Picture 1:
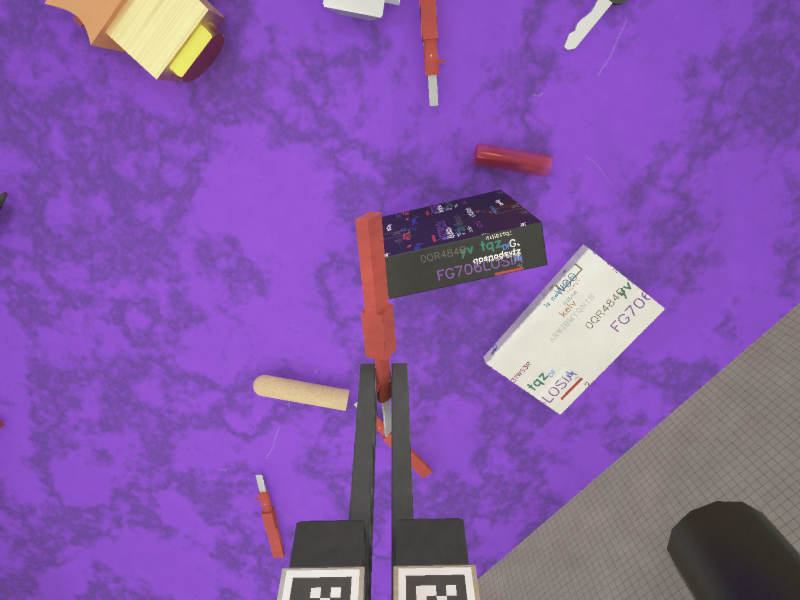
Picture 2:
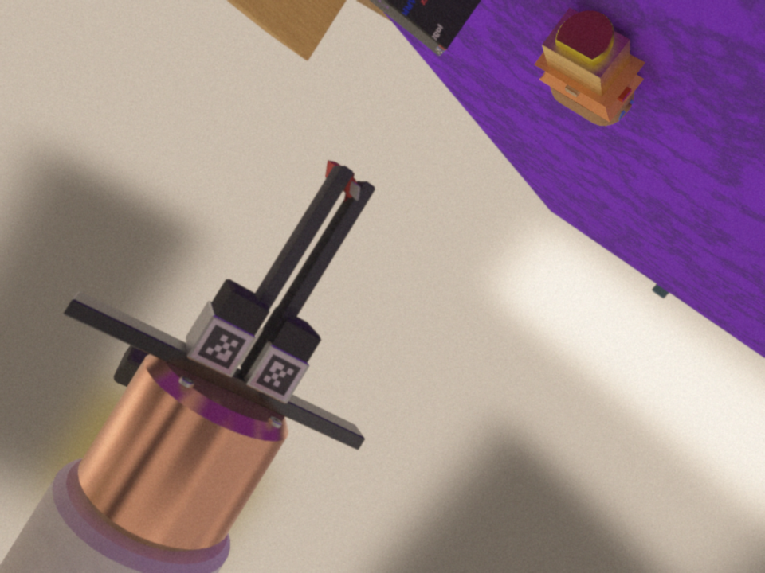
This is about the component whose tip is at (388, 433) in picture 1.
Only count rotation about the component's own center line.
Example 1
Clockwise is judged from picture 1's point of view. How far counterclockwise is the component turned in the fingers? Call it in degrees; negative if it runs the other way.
-26

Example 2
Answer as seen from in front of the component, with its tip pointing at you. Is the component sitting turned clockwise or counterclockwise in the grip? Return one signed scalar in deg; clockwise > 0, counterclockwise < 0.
-26

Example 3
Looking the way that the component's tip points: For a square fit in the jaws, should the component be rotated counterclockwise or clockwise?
Counterclockwise

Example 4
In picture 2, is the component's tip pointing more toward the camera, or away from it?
Toward

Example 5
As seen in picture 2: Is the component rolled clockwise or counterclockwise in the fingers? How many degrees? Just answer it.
26 degrees counterclockwise
